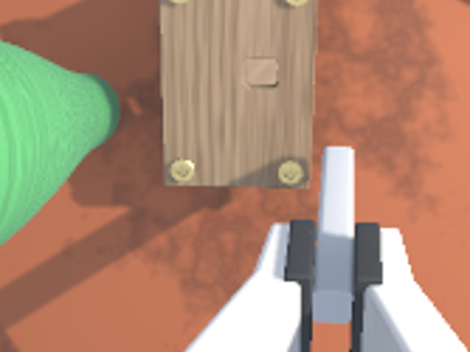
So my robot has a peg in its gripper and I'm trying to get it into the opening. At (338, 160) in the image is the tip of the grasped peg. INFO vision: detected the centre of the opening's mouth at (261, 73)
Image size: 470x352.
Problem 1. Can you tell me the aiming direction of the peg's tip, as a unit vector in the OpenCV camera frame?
[0.00, -0.60, 0.80]

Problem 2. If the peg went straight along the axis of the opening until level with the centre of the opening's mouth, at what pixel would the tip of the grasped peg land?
(337, 150)

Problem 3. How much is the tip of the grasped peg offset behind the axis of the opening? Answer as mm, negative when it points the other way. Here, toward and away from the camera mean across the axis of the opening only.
+21.0

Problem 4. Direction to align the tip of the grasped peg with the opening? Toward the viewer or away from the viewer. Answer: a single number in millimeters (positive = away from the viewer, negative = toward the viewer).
-21.0

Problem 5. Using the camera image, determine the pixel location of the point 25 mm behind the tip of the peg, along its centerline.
(336, 206)

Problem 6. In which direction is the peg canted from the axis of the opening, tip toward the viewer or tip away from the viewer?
toward

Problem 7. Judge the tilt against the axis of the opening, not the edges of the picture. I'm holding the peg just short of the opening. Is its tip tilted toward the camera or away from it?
Toward the camera.

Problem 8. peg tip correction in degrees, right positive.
-2

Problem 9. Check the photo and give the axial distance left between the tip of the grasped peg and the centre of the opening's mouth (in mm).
7.3

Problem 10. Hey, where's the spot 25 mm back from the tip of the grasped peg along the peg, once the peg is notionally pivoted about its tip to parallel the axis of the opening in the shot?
(340, 201)
